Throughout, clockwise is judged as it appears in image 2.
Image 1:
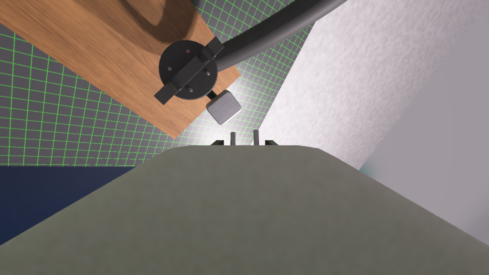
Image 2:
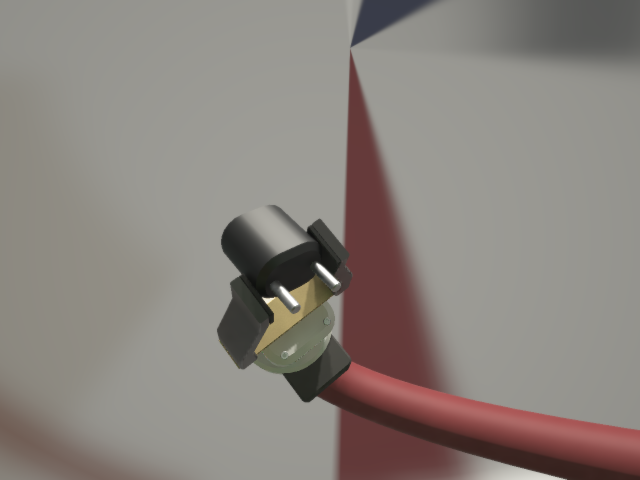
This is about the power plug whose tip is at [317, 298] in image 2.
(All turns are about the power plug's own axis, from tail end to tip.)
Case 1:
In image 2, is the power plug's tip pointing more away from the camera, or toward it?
toward
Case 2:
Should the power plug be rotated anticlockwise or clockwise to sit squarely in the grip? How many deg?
17° anticlockwise
